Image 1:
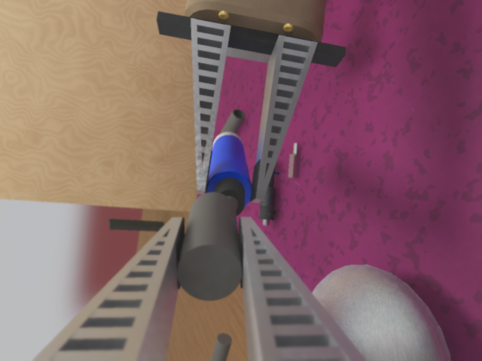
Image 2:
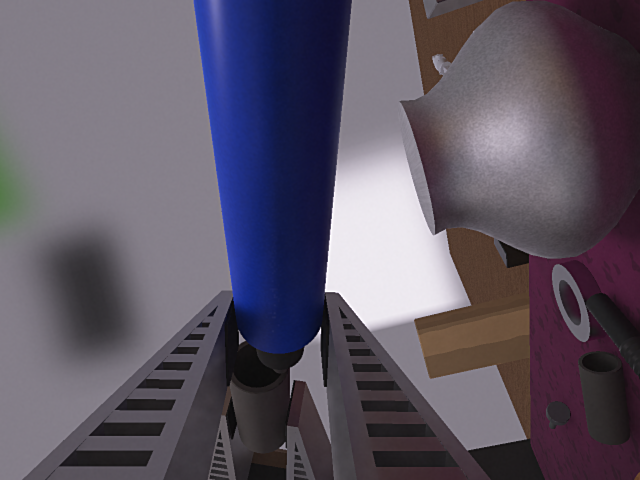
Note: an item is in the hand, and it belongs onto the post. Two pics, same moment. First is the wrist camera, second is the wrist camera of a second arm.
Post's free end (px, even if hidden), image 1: (229, 213)
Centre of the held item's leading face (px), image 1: (213, 213)
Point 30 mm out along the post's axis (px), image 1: (230, 246)
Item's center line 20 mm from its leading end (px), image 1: (212, 233)
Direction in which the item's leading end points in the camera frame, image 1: [-0.03, -0.31, 0.95]
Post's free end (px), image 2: (280, 366)
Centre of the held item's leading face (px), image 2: (258, 363)
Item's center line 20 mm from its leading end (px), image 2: (261, 393)
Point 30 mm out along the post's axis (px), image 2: (281, 408)
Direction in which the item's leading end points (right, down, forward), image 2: [0.03, -0.71, -0.71]
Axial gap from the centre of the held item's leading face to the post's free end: 0.3 mm
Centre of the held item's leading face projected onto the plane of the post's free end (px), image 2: (258, 363)
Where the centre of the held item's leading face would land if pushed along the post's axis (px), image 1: (213, 213)
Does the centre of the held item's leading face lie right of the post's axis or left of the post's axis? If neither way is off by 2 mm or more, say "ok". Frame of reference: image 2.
Left
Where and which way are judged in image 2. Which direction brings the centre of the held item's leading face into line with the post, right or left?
Right
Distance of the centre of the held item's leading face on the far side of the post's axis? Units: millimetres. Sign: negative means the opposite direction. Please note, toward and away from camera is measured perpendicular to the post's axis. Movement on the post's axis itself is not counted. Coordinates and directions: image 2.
1.8
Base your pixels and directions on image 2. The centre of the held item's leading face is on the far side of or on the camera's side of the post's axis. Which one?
Far side
